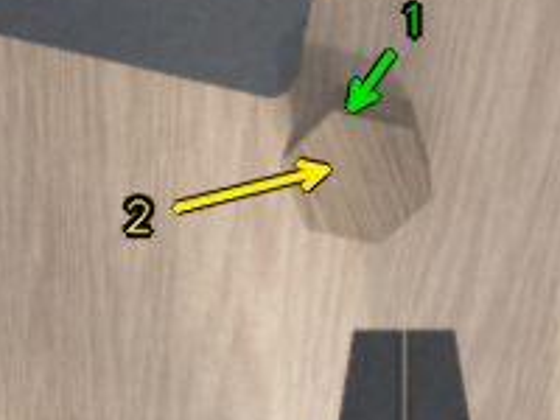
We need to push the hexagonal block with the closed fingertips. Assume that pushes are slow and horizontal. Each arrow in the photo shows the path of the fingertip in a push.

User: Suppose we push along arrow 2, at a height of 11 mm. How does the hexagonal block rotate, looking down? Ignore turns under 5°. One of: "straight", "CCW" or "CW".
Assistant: straight
